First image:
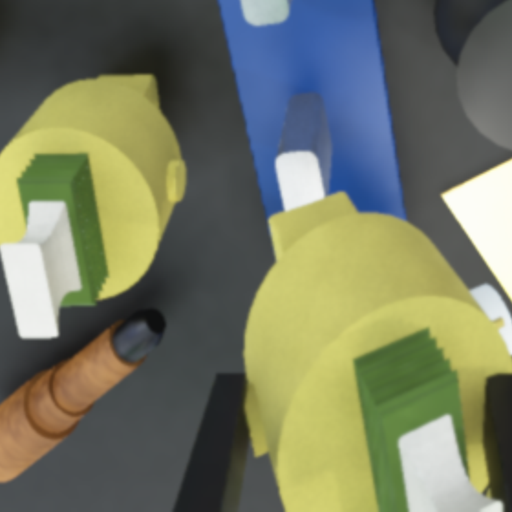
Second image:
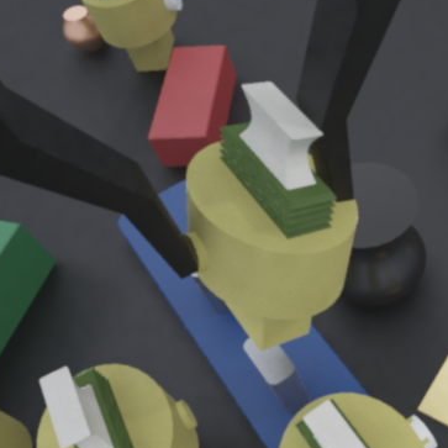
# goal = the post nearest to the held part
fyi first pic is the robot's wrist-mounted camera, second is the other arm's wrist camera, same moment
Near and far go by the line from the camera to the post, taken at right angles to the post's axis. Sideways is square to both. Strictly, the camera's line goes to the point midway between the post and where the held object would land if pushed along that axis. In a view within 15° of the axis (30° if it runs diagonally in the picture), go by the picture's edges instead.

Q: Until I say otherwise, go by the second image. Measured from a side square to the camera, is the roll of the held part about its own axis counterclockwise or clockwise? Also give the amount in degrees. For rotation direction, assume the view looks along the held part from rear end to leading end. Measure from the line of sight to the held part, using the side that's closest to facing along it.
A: 32 degrees counterclockwise

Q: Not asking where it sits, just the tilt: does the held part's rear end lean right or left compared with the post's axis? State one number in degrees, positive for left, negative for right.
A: -22

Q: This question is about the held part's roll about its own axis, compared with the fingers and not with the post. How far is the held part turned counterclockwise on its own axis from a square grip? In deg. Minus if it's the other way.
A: 8

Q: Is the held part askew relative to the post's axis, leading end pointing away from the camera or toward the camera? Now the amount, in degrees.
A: 4 degrees toward

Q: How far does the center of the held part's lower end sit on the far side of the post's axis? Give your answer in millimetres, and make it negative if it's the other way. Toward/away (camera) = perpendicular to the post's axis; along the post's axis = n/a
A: 0.7

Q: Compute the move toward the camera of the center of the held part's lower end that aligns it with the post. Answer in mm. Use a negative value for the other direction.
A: 0.7
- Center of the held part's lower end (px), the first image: (316,257)
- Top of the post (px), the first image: (301,188)
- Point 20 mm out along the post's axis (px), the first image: (293,248)
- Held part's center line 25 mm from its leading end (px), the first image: (361,346)
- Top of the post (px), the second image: (268,356)
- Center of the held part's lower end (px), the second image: (263,311)
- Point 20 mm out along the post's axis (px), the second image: (251,327)
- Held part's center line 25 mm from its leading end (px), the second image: (269,247)
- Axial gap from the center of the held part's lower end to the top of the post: 23.5 mm
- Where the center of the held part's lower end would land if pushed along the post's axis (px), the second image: (282,347)
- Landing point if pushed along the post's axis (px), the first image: (323,185)
